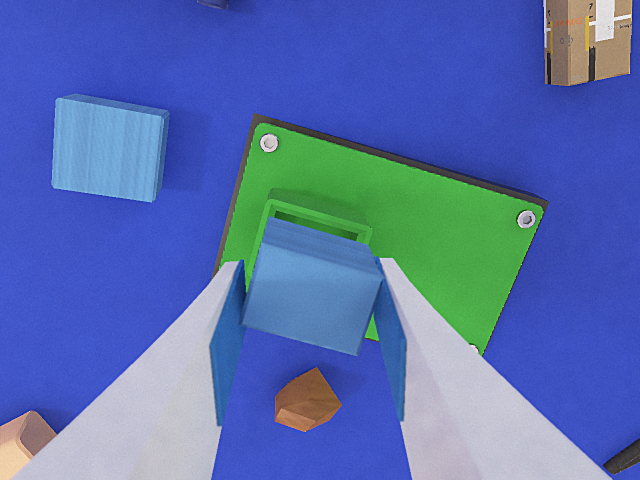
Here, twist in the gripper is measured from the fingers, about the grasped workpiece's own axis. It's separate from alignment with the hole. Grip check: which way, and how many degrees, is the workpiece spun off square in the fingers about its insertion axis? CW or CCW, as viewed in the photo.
CW 18°
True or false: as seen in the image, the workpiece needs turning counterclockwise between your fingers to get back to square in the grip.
True
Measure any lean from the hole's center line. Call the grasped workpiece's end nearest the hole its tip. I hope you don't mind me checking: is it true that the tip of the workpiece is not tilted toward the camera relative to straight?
Yes
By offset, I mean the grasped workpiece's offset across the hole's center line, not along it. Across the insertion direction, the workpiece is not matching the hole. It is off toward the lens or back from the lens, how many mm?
Toward the lens, 6.6 mm.
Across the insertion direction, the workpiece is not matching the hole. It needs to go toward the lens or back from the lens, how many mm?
Back from the lens, 6.6 mm.
